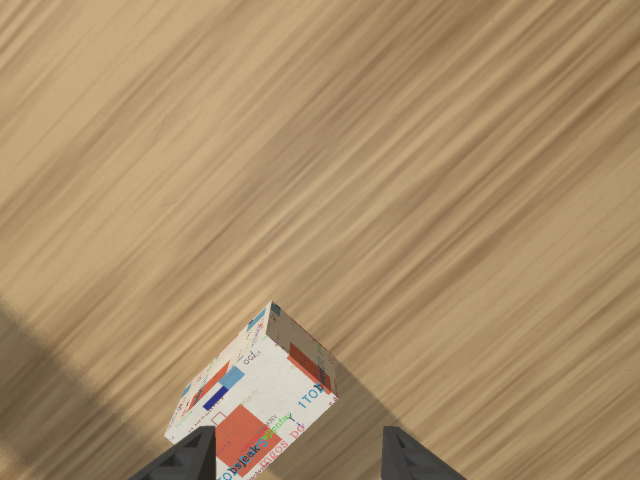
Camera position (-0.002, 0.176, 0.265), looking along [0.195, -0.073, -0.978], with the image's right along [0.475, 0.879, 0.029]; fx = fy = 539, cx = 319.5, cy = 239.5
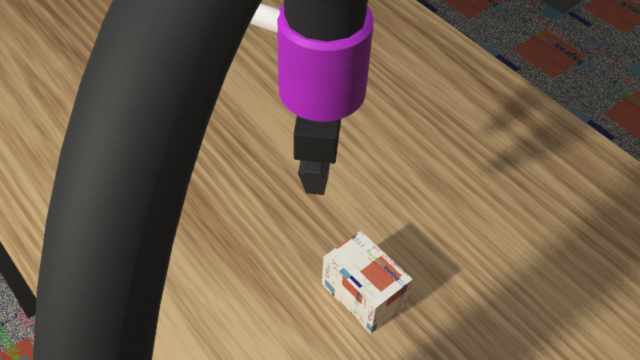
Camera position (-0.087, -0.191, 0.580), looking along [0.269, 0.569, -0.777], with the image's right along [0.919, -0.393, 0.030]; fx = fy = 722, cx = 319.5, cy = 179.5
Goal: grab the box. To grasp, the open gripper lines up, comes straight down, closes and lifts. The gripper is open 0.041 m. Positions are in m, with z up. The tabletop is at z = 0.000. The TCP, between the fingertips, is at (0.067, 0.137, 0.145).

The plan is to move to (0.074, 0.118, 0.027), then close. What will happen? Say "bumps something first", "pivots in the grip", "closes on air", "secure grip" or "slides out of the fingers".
slides out of the fingers
